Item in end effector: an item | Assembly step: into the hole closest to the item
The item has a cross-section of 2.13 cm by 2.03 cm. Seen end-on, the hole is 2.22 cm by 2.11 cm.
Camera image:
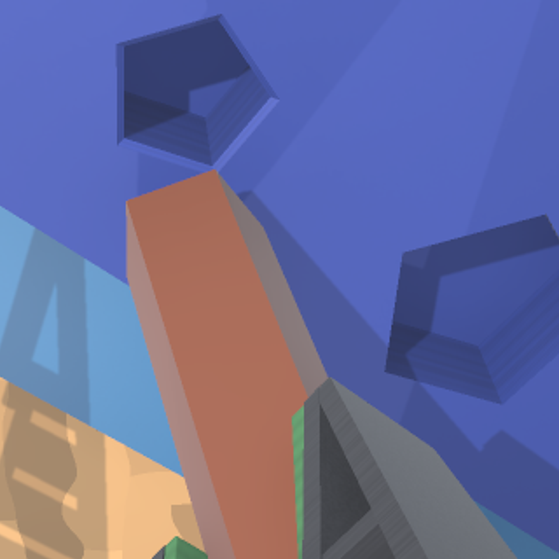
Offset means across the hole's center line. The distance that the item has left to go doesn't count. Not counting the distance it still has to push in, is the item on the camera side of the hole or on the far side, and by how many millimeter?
On the far side, 16.2 mm.
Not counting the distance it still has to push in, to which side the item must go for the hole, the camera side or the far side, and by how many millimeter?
To the camera side, 16.2 mm.
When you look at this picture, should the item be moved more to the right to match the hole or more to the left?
right
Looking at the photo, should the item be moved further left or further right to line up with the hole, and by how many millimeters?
Further right, 2.6 mm
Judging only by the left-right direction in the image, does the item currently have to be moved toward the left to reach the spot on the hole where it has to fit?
No
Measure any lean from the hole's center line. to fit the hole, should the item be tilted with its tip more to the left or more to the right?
right
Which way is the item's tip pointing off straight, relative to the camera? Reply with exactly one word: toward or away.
toward
